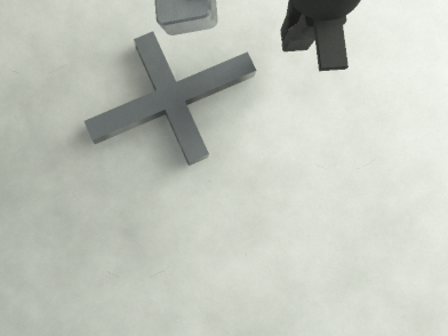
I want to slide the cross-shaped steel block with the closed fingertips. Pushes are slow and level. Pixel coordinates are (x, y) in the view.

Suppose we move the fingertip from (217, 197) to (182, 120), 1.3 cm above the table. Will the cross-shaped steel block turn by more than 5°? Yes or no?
No

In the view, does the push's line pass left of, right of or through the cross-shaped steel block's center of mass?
Through it

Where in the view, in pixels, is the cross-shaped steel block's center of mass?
(170, 98)

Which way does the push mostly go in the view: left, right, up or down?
up
